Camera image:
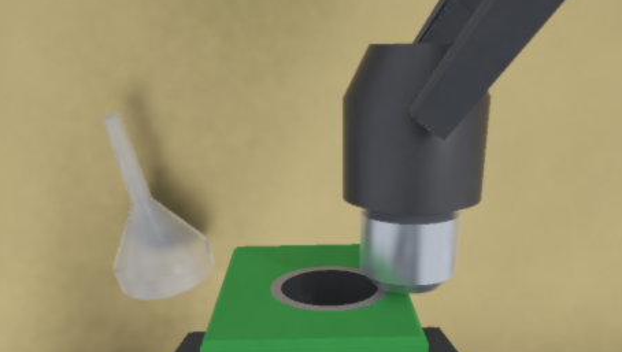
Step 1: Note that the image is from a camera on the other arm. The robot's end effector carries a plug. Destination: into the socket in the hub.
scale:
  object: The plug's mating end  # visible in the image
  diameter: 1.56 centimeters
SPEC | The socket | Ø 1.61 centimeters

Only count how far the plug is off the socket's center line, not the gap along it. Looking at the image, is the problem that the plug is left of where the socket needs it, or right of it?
It's right of it.
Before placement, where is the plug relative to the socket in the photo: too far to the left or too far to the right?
It's too far to the right.
